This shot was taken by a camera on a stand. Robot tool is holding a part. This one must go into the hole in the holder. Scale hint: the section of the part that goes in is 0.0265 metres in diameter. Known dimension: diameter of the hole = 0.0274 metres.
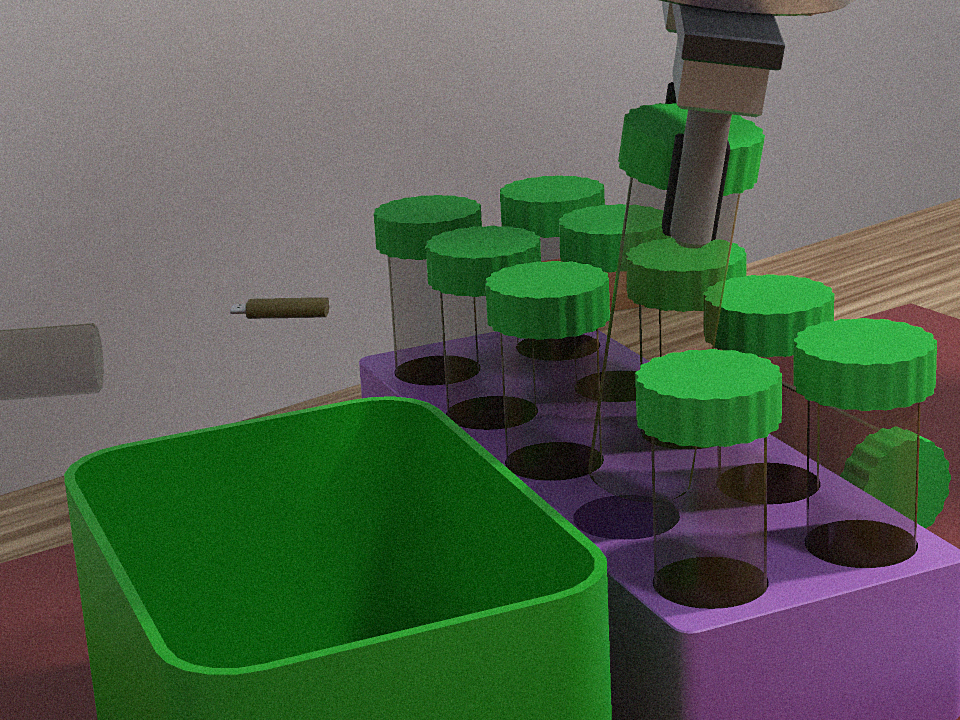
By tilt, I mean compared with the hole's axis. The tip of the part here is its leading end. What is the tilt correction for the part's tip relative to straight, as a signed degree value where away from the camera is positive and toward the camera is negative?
-5°
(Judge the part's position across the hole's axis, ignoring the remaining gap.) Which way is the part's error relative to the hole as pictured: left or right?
Right
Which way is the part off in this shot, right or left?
It's off to the right.
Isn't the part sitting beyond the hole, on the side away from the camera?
Yes
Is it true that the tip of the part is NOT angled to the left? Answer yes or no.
no
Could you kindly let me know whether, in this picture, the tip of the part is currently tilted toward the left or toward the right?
The tip is tilted toward the left.
